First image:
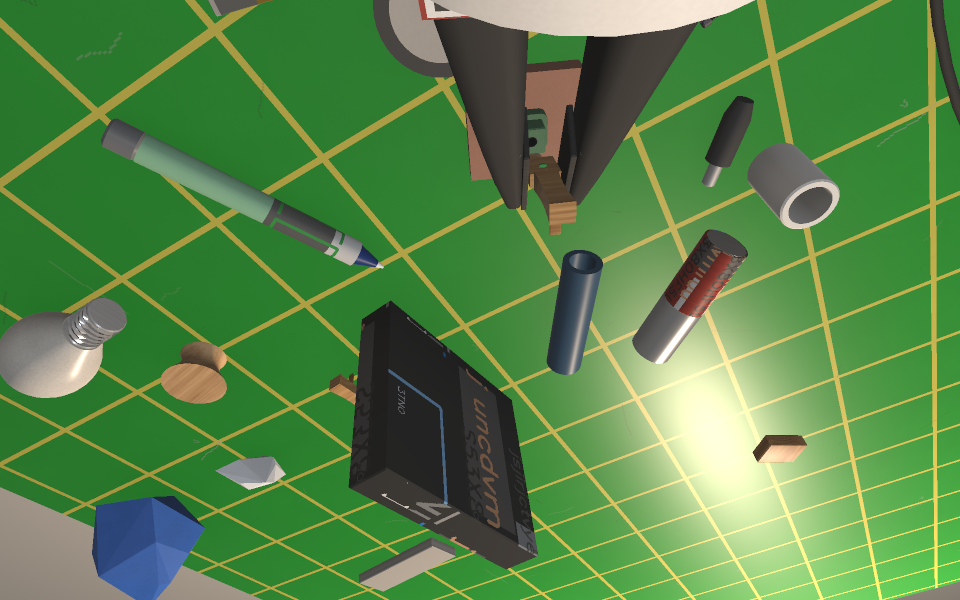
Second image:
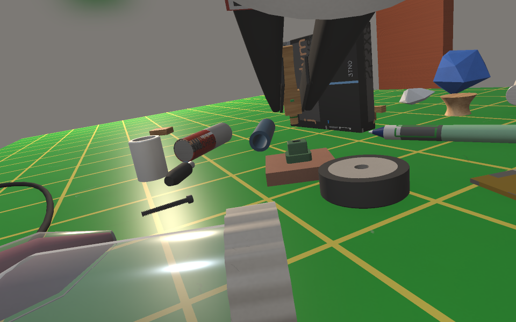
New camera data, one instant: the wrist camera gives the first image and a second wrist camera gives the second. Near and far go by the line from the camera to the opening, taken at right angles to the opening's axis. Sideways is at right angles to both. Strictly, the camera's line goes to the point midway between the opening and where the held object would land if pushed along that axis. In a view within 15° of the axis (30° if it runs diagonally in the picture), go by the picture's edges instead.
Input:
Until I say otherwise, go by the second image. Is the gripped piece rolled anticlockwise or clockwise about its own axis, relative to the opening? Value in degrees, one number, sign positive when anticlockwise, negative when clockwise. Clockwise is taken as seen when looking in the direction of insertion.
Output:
0

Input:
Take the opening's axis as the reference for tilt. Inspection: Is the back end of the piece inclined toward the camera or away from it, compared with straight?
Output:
The back end is inclined 8° toward the camera.

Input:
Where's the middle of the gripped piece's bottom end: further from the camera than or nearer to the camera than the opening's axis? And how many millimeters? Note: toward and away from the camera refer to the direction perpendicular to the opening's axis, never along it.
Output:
0 mm

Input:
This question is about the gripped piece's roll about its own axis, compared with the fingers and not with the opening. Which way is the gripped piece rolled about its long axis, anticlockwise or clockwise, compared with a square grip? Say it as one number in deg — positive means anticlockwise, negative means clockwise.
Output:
1
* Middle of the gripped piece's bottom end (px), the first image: (534, 157)
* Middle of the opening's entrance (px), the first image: (529, 142)
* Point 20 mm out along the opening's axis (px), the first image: (538, 170)
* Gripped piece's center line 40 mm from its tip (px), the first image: (558, 205)
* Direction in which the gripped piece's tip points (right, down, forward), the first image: [-0.10, -0.55, 0.83]
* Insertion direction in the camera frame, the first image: [-0.09, -0.66, 0.74]
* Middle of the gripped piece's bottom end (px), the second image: (294, 123)
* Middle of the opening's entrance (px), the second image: (296, 141)
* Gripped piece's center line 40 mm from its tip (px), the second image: (286, 56)
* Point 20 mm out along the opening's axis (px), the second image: (292, 109)
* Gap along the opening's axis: 11 mm
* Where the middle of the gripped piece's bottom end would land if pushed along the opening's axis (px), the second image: (296, 141)
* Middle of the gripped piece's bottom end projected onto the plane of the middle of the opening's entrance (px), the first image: (529, 142)
